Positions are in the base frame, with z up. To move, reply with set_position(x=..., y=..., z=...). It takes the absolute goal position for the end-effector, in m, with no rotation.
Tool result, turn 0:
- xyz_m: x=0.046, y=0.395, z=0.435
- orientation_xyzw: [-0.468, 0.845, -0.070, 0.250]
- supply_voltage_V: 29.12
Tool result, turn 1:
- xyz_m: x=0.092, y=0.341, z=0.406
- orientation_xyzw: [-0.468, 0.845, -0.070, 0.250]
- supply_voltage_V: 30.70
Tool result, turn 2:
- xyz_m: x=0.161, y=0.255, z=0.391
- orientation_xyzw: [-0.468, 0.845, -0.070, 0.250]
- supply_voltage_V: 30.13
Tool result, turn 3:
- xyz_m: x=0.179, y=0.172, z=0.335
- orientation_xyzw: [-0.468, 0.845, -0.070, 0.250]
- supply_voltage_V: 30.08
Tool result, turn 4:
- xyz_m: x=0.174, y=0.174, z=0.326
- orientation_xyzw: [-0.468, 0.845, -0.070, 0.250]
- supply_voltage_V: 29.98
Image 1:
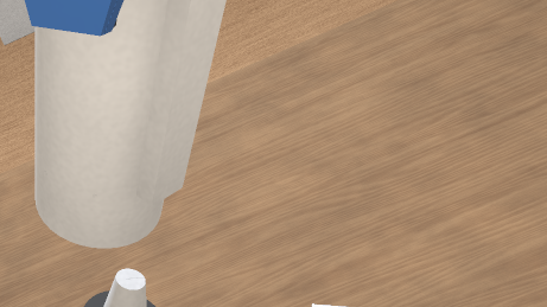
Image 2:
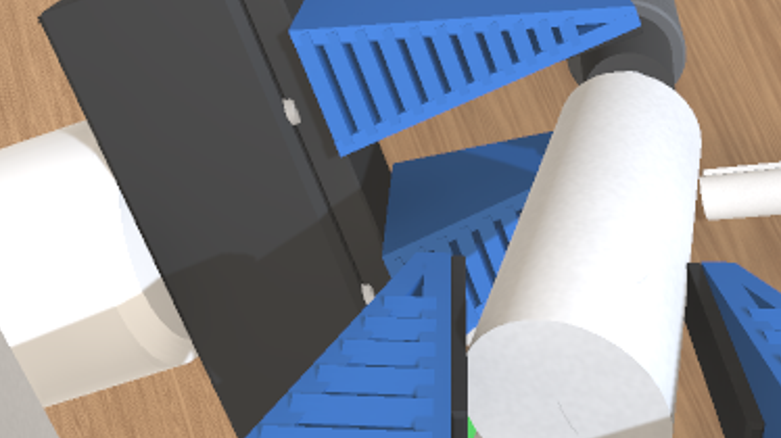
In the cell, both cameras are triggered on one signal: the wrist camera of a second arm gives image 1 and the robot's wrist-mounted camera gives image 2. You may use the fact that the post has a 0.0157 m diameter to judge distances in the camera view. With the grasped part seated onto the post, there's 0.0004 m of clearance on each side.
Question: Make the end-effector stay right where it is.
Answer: set_position(x=0.174, y=0.174, z=0.326)

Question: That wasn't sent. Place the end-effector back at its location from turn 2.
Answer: set_position(x=0.161, y=0.255, z=0.391)
